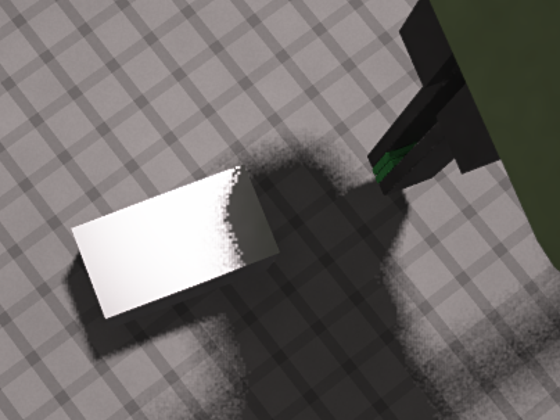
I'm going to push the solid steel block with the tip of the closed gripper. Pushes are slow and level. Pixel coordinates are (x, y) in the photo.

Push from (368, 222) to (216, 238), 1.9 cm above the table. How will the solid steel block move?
It slides along with almost no turn.

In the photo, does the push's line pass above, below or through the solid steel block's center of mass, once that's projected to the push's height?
Through it

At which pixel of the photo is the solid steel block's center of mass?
(174, 249)

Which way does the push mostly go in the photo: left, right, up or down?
left
